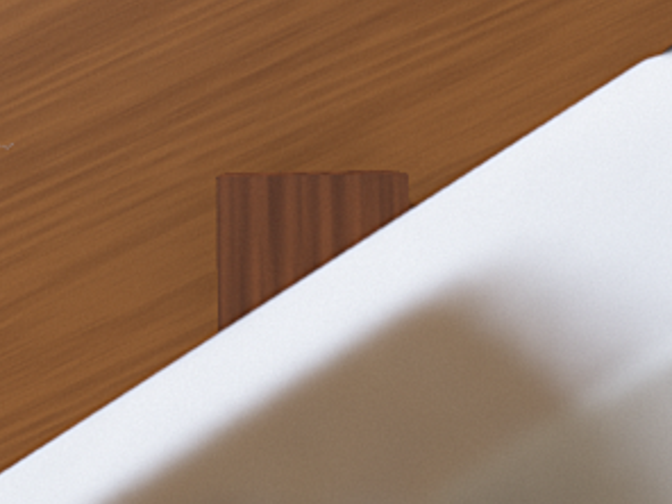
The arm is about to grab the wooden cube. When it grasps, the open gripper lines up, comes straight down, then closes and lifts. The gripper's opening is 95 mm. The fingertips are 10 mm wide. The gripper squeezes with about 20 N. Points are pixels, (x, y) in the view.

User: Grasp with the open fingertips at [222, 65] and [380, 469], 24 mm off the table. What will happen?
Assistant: It's held firmly, and lifts cleanly.
